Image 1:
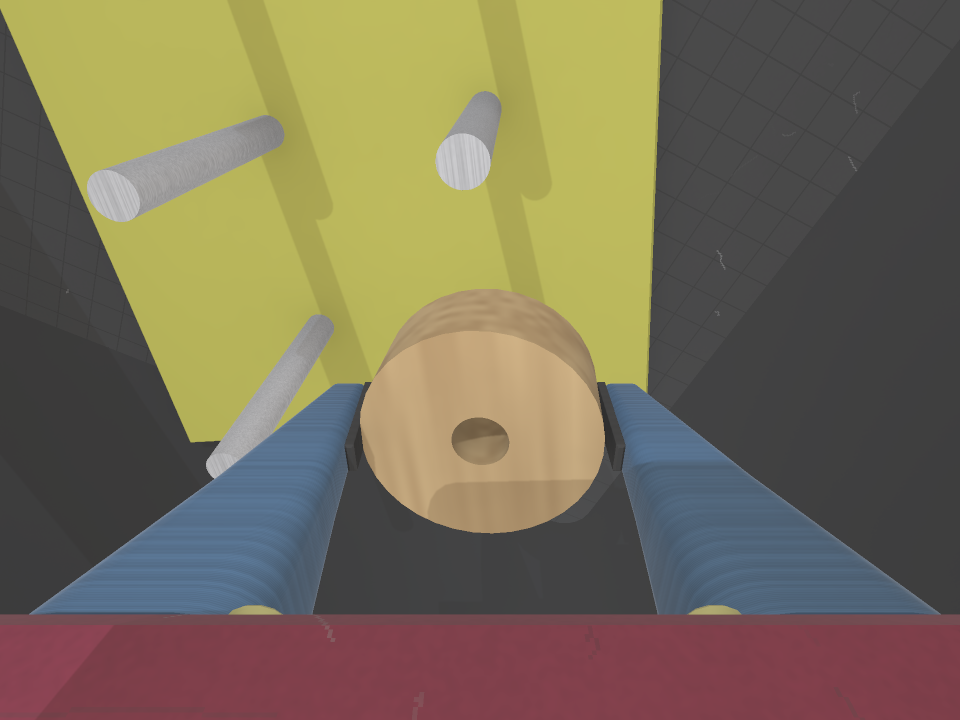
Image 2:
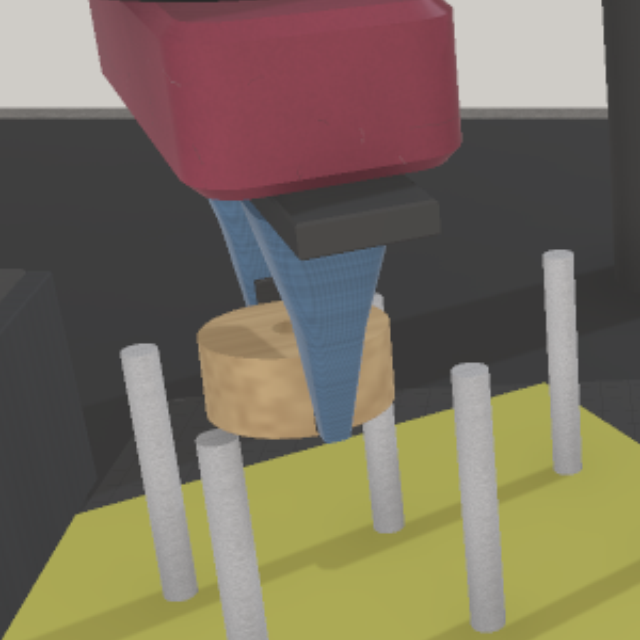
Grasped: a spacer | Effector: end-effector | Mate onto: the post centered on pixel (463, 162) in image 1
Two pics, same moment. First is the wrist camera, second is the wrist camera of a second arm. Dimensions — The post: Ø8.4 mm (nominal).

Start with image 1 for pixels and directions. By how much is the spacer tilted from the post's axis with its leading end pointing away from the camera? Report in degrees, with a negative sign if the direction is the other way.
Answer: 1
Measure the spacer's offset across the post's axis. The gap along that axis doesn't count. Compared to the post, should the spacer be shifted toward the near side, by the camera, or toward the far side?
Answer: Toward the near side, 37.3 mm.
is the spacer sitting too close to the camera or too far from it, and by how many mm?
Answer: too far from the camera, 37.3 mm
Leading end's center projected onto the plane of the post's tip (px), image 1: (489, 378)
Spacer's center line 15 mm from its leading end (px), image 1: (481, 436)
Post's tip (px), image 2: (469, 369)
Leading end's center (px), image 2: (302, 402)
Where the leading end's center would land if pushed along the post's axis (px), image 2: (303, 414)
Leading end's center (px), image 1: (489, 386)
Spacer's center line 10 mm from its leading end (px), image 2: (297, 357)
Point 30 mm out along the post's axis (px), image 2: (460, 240)
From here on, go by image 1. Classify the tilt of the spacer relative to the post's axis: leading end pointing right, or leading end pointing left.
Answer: Right
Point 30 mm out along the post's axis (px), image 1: (439, 219)
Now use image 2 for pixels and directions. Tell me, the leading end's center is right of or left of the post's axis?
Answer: Left
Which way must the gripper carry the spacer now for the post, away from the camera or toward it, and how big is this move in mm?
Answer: Away from the camera, 14.8 mm.
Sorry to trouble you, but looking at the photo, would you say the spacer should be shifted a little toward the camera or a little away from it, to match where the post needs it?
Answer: away
